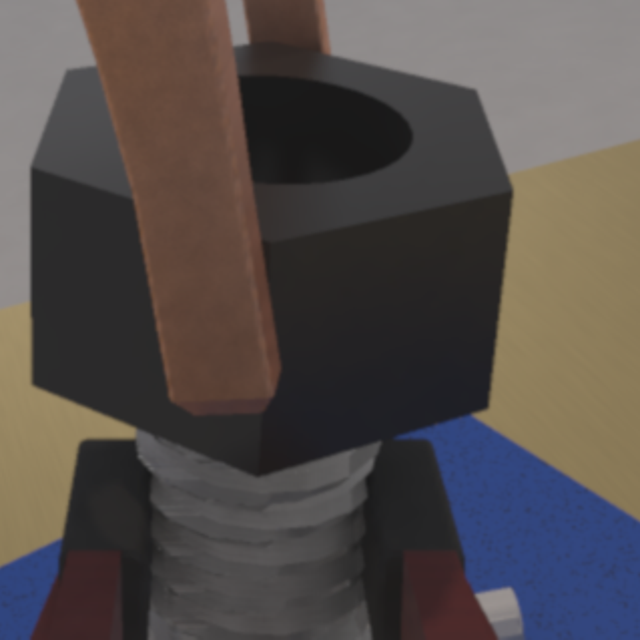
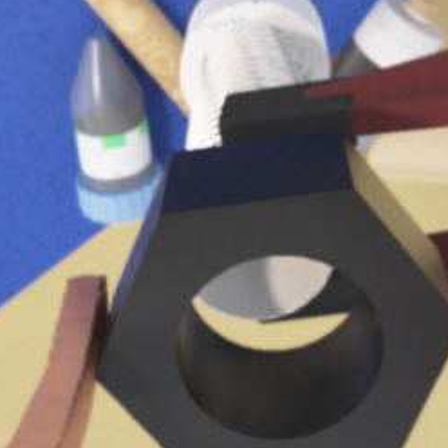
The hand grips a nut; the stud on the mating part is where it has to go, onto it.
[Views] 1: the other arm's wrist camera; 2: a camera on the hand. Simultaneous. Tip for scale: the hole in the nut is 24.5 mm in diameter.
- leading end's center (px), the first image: [259, 331]
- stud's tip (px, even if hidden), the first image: [259, 373]
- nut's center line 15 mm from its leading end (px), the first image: [267, 181]
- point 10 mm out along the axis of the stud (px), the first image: [260, 278]
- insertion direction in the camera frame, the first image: [0.00, 0.95, 0.31]
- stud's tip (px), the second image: [255, 251]
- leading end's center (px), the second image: [275, 270]
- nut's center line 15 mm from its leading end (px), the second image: [278, 327]
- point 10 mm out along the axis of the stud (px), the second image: [255, 288]
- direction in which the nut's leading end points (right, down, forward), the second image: [-0.06, -0.29, 0.96]
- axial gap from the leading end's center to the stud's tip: 0.60 cm
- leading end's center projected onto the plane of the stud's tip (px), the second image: [274, 249]
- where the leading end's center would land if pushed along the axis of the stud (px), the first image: [259, 389]

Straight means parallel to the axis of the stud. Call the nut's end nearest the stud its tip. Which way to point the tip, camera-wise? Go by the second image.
Toward the camera.
